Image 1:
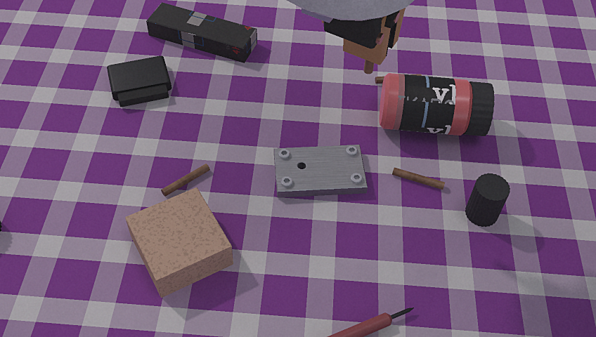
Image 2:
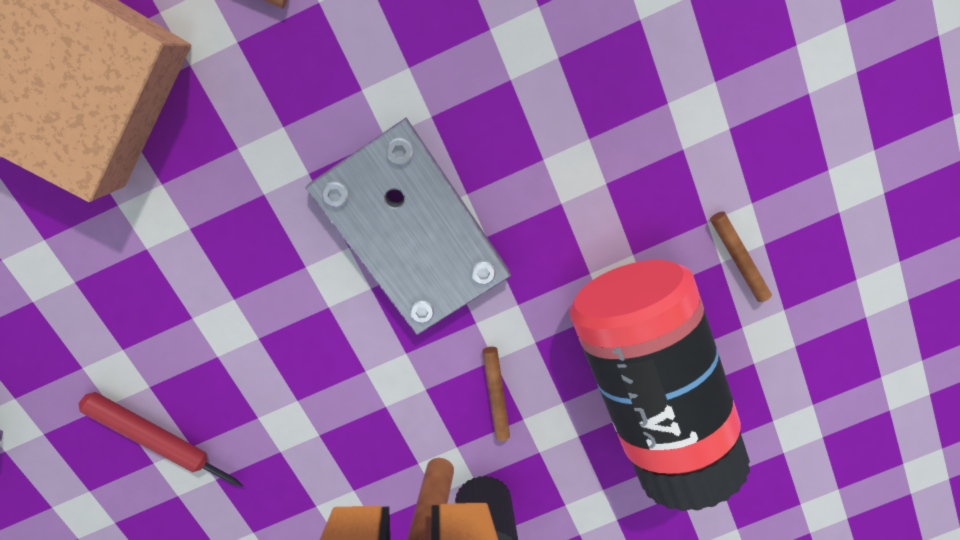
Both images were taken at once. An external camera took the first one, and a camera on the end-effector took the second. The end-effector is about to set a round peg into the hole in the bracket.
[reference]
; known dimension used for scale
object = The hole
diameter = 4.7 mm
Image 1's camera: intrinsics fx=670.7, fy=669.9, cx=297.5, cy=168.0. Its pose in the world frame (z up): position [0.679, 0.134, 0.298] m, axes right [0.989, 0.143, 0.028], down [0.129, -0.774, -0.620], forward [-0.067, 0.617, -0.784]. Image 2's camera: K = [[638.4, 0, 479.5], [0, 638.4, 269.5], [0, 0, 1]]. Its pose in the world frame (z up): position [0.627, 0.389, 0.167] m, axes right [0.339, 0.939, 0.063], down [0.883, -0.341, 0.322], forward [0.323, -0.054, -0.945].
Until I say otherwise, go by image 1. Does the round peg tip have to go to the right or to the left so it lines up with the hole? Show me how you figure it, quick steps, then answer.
Tip at [368, 70], hole at [301, 165]
Gap along the axis ≈ 75.9 mm
Pushed straight in, it lands at [353, 170]
Its miss has a component of 51.7 px to the right
Scale that way ≈ 1.8 px/mm
Offset = 51.7 / 1.8 = 28.7 mm
Final answer: left
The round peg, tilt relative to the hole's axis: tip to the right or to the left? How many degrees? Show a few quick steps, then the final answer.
Tip at [368, 70]
10 mm back along its center line: [370, 56]
If it were straight, that would be at [370, 54]
The difference has a component of 0.2 px to the left
At about 2.21 px/mm, that's 0.2 / 2.21 = 0.1 mm
Its back end leans asin(0.1 / 10) = 1° that way, so its tip points to the right
Final answer: right, 1 deg
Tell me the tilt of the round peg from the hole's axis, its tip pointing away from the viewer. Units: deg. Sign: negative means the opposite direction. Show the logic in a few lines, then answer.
Tip at [368, 70]
10 mm back along its center line: [370, 56]
If it were straight, that would be at [370, 54]
The difference has a component of 2.6 px toward the viewer
At about 1.49 px/mm, that's 2.6 / 1.49 = 1.7 mm
Its back end leans asin(1.7 / 10) = 10° that way, so its tip points away from the viewer
Final answer: 10
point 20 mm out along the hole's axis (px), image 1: [303, 142]
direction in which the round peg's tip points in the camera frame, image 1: [0.00, 0.48, 0.88]
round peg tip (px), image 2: [440, 469]
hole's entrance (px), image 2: [394, 198]
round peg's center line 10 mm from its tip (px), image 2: [429, 515]
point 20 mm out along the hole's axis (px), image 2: [389, 217]
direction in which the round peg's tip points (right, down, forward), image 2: [0.10, -0.37, 0.92]
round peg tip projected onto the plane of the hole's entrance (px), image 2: [439, 295]
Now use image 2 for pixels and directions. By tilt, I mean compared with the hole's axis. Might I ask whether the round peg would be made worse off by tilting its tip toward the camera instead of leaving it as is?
Yes
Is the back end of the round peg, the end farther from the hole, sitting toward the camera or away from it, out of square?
Away from it
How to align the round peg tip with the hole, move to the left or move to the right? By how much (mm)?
left, 14.1 mm
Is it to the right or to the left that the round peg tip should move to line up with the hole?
left
